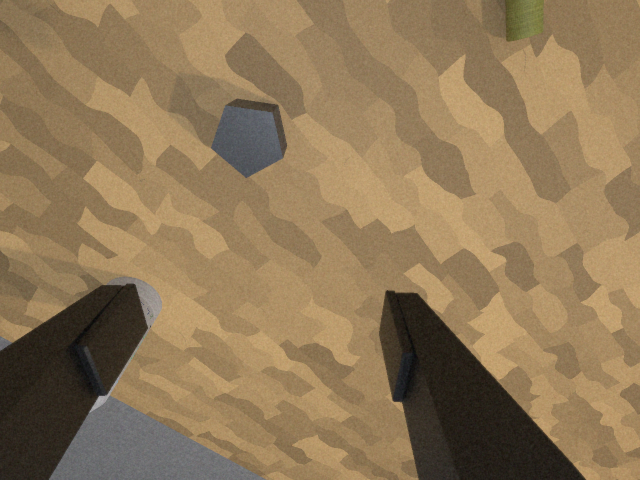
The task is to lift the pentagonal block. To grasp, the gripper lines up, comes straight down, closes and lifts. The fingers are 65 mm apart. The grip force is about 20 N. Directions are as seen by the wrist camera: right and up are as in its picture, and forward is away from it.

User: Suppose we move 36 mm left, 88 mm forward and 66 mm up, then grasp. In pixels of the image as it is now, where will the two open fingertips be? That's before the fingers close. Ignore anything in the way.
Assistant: (161, 150) and (283, 153)

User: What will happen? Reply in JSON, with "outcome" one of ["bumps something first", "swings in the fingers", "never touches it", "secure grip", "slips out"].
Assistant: {"outcome": "never touches it"}

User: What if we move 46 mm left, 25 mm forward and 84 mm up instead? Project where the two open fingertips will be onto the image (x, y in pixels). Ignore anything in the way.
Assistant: (46, 48) and (235, 55)

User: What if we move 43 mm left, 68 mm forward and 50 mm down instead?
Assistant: (126, 384) and (264, 387)

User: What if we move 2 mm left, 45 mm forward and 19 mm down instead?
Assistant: (196, 332) and (357, 336)

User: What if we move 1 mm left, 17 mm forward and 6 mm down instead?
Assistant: (168, 313) and (370, 318)

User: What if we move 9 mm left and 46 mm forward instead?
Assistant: (178, 284) and (338, 288)

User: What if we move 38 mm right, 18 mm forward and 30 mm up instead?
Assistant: (289, 201) and (488, 207)

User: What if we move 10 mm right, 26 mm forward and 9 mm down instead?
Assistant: (209, 318) and (395, 322)

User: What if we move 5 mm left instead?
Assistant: (123, 306) and (362, 312)
